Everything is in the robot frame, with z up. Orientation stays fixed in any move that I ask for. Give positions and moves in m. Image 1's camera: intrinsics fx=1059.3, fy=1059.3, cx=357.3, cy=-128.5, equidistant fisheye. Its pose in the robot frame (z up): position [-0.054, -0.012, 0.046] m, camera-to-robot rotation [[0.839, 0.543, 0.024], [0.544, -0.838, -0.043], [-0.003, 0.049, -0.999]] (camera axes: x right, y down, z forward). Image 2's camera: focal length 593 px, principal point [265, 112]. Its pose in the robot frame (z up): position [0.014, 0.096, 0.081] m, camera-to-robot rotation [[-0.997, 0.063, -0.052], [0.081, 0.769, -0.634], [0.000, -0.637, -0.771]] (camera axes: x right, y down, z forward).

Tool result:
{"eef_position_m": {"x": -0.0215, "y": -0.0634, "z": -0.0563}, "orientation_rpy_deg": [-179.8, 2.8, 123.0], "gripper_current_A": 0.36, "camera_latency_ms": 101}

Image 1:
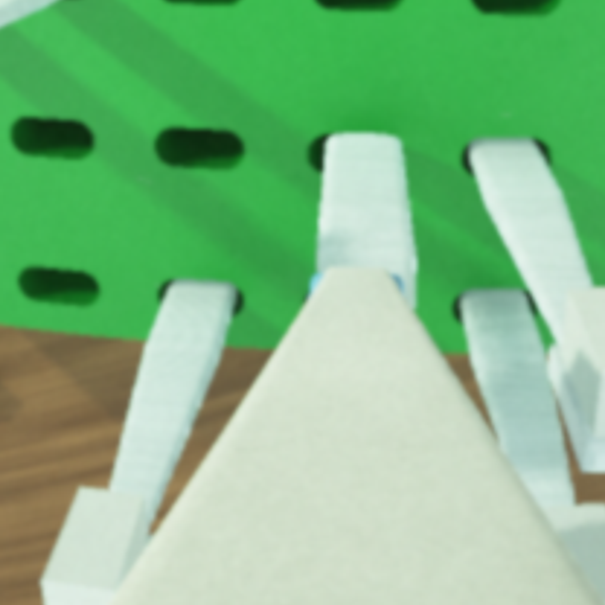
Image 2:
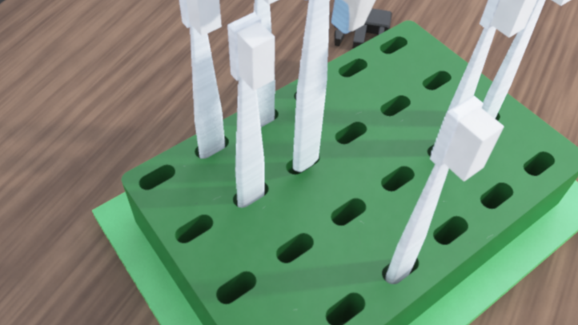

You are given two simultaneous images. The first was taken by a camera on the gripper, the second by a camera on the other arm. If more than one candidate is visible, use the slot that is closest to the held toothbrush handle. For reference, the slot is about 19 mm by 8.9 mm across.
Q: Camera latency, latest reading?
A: 101 ms

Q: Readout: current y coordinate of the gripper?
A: -0.0634 m
